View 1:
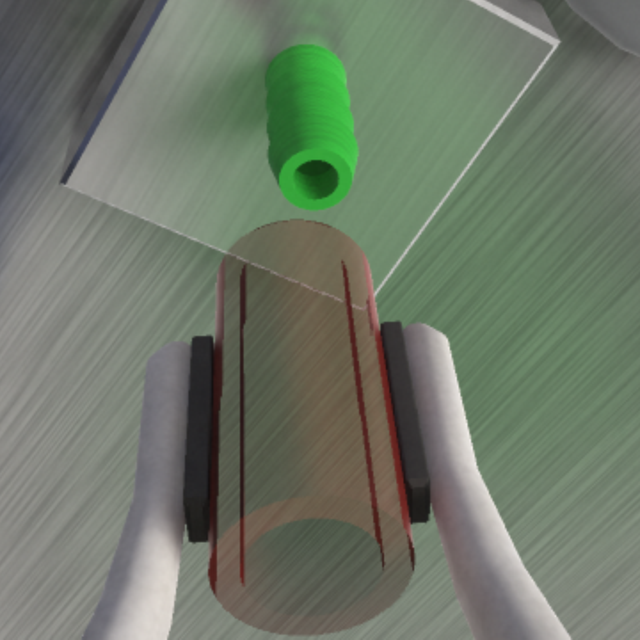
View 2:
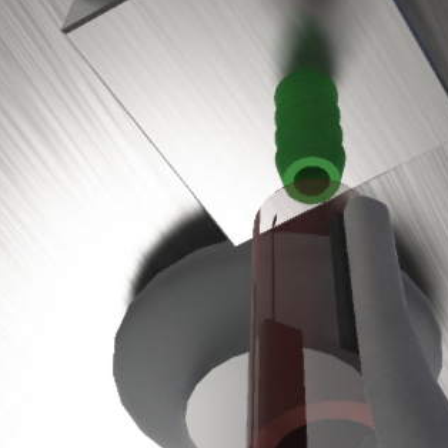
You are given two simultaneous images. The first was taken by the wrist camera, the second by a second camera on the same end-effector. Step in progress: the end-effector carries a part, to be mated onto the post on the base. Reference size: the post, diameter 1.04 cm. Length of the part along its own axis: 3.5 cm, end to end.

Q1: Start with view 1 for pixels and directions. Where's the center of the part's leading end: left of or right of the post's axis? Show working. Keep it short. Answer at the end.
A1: Leading end at [294, 281], post at [315, 179]
Gap along the axis ≈ 15.6 mm
Pushed straight on, it lands at [288, 196]
Its miss has a component of 28.3 px left
Scale that way ≈ 9.07 px/mm
Offset = 28.3 / 9.07 = 3.1 mm
Answer: left
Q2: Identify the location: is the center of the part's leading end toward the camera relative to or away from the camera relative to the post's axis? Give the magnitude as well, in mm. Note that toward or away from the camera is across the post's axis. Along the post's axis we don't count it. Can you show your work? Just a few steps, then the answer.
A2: View 1: leading end at [294, 281], post at [315, 179]
View 2: leading end at [314, 228], post at [311, 181]
Let g be the gap along the axis, d the offset away from view 1's camera, and s the offset to the right in view 1
s ≈ -3.1 mm
In view 1 it looks 9.9 mm out along the axis: 0.54 g + 0.84 d + 0.02 s = 9.9
In view 2 it looks 5.9 mm out along the axis: 0.57 g - 0.41 d + 0.71 s = 5.9
Solving: g = 15.6 mm, d = 1.9 mm
Answer: away, 1.9 mm
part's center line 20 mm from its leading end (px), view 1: [303, 424]
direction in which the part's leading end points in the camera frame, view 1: [-0.10, -0.51, 0.85]
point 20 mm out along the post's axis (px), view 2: [318, 274]
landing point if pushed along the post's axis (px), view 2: [310, 159]
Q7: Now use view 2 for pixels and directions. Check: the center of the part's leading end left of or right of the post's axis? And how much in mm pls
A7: 0.0 mm
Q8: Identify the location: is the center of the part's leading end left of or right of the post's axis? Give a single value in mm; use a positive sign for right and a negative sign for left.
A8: 0.0
